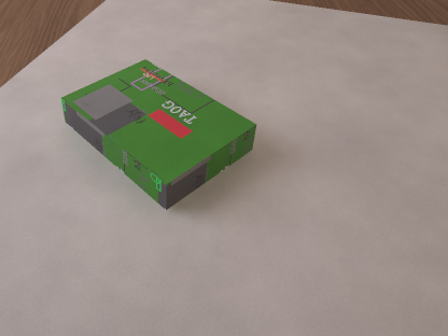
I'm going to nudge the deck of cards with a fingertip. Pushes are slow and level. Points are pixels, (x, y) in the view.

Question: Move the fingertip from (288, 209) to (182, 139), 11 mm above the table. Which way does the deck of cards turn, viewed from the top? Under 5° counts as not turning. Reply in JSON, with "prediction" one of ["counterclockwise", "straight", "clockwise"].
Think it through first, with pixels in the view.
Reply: In the view, it goes mostly left.
The center of mass is at (154, 123).
The push's line passes through the center of mass.
Pushing left, through the center of mass, slides it with almost no turn.
Answer: {"prediction": "straight"}
